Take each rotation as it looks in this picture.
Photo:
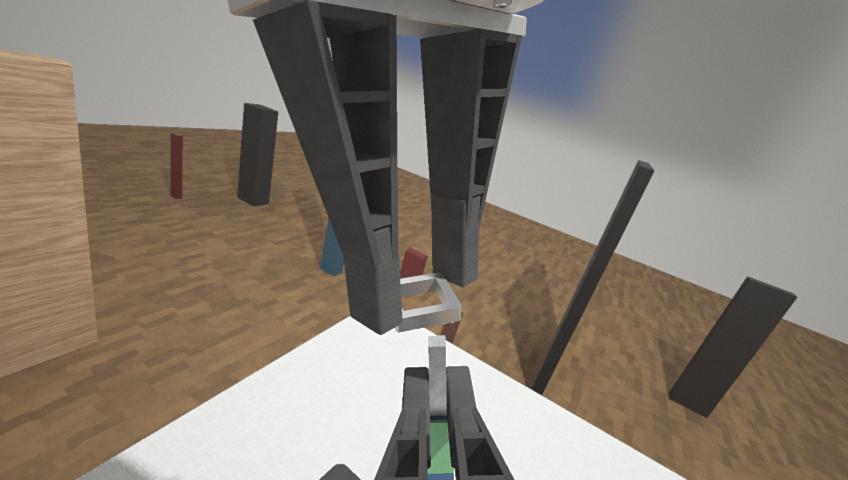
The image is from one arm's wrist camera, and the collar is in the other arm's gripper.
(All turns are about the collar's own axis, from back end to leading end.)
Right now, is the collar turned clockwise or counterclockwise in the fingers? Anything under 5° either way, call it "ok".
clockwise
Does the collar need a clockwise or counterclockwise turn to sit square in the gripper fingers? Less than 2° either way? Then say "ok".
counterclockwise
